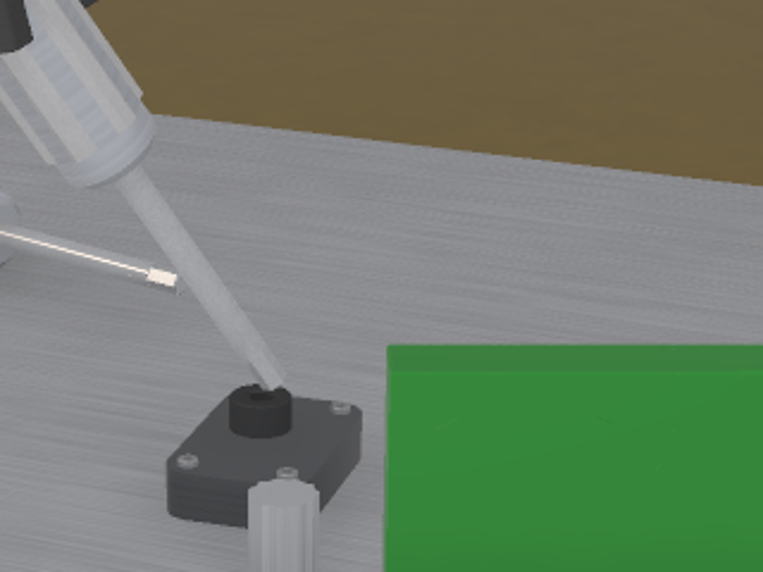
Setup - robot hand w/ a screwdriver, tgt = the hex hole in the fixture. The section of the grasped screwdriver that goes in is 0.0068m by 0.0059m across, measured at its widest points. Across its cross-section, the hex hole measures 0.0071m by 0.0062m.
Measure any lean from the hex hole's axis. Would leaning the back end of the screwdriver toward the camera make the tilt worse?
Yes
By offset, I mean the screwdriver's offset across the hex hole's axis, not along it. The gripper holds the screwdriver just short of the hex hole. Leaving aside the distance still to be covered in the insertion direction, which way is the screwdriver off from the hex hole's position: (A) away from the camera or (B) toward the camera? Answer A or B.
B
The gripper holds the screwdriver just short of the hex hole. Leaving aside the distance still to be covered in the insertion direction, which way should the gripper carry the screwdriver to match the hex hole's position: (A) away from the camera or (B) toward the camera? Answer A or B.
A
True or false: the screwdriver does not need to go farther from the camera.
False
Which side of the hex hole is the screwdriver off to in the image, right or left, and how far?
Right, 3.5 mm
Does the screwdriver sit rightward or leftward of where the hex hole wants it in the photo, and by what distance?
Rightward, 3.5 mm
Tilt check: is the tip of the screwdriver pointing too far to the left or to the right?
right
